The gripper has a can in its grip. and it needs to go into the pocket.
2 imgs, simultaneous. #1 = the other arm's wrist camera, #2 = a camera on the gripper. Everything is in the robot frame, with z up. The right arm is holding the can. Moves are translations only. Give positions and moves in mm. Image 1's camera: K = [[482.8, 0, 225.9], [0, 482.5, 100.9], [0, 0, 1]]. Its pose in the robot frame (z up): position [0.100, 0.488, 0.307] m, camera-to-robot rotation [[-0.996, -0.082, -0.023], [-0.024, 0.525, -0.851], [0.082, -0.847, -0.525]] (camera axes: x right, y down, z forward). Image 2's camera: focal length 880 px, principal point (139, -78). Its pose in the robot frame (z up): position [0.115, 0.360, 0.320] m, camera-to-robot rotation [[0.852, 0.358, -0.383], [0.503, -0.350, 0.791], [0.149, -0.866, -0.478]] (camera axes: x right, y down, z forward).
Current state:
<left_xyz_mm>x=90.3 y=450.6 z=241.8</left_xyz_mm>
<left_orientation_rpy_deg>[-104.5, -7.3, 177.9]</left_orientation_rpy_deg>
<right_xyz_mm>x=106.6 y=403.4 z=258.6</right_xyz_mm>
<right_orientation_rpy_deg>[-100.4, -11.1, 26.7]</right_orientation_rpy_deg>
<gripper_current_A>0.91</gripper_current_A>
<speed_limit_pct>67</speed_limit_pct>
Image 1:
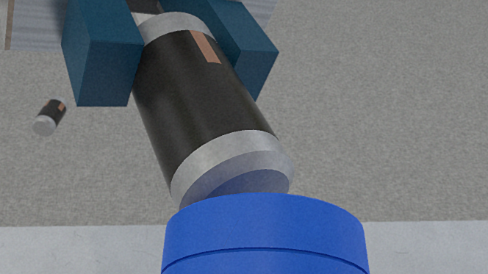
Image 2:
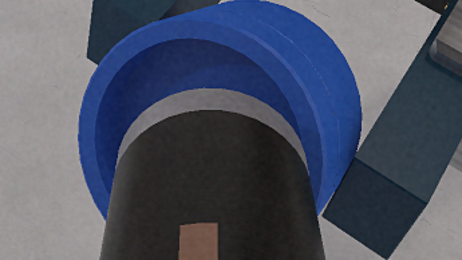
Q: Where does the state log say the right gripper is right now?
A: x=106.6 y=403.4 z=258.6

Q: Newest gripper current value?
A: 0.91 A

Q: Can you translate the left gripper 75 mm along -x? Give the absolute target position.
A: x=15.3 y=450.6 z=241.8
